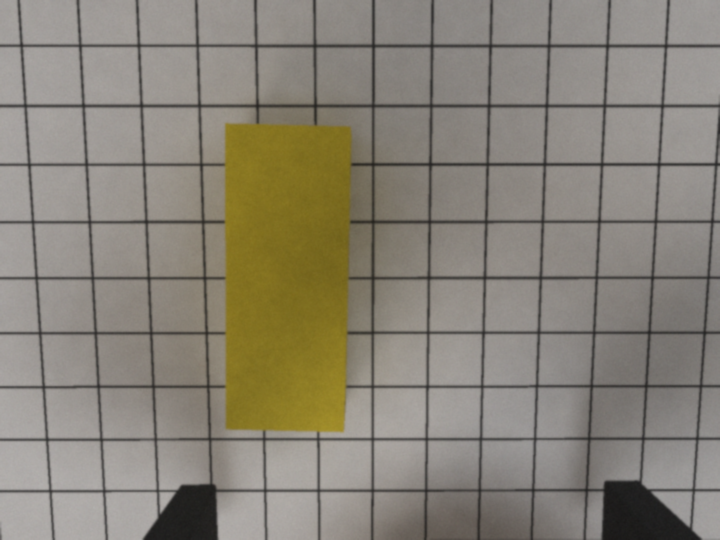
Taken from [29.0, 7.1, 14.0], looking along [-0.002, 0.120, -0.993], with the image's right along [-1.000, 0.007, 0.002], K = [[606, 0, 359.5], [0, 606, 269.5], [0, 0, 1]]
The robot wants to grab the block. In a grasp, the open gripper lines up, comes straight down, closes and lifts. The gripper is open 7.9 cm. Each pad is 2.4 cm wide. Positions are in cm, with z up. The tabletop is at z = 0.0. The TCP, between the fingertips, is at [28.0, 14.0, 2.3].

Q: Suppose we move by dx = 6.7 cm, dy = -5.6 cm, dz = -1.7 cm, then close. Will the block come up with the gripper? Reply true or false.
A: false
